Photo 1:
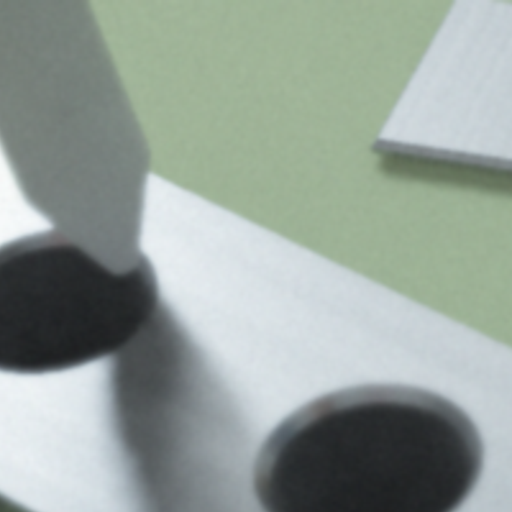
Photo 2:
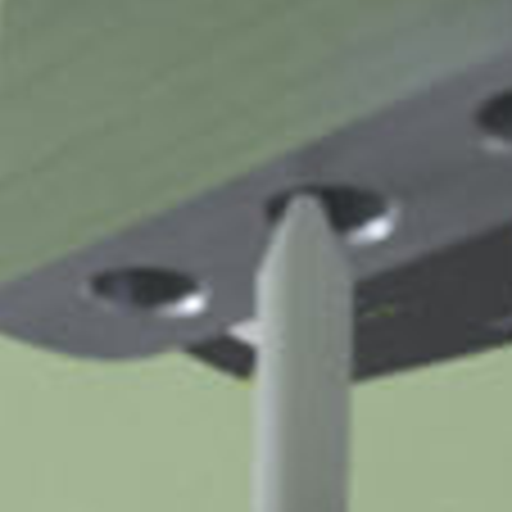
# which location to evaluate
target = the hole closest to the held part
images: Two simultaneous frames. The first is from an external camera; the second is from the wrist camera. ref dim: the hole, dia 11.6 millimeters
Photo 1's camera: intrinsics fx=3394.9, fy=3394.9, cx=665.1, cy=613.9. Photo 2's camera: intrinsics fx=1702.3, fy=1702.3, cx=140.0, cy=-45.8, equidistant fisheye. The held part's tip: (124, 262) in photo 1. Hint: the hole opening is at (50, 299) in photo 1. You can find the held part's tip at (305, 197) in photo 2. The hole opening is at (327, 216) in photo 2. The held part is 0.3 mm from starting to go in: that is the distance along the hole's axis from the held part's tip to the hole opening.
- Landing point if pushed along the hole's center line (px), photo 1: (125, 265)
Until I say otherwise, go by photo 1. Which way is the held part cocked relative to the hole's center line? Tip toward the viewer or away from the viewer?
Toward
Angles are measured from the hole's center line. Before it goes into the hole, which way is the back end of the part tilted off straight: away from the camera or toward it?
The back end is tilted 2° away from the camera.
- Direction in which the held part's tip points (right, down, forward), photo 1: [0.20, 0.66, 0.73]
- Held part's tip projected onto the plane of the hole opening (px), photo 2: (305, 195)
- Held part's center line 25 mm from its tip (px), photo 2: (302, 472)
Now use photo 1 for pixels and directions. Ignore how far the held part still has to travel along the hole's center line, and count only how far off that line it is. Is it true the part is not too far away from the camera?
No
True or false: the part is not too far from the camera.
False
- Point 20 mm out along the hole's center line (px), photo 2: (330, 421)
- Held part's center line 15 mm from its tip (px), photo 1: (40, 70)
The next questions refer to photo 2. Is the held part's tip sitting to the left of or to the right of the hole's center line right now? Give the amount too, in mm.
Left, 2 mm
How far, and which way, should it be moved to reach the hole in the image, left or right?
2 mm right
